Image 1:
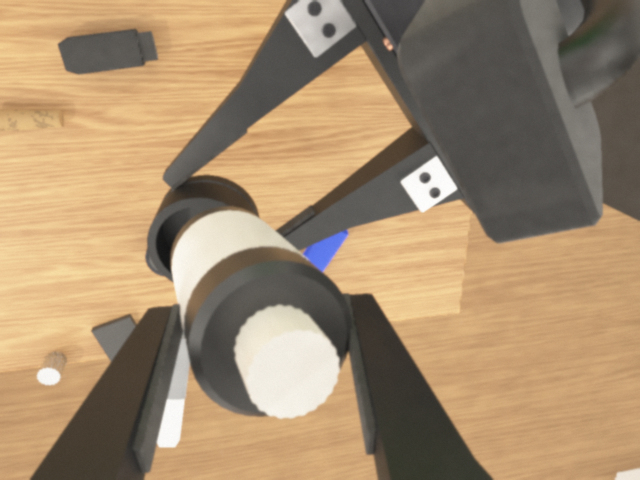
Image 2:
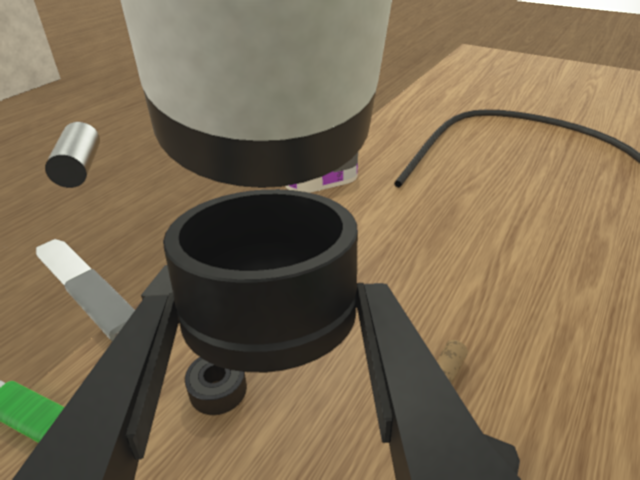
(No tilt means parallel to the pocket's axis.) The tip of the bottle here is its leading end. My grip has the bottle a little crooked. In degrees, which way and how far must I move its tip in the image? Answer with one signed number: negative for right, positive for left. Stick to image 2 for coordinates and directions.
-2°

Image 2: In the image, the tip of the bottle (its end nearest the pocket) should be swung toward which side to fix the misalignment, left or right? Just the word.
right

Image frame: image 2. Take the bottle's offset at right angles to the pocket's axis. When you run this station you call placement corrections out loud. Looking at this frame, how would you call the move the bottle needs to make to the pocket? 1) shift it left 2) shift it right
1

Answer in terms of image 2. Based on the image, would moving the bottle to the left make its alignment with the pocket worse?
No

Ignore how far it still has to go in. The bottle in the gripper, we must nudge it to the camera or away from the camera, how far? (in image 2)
Away from the camera, 17.1 mm.

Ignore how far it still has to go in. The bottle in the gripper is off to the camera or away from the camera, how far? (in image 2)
To the camera, 17.1 mm.

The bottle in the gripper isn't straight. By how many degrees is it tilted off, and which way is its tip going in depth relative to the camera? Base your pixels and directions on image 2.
22°, tip away from the camera
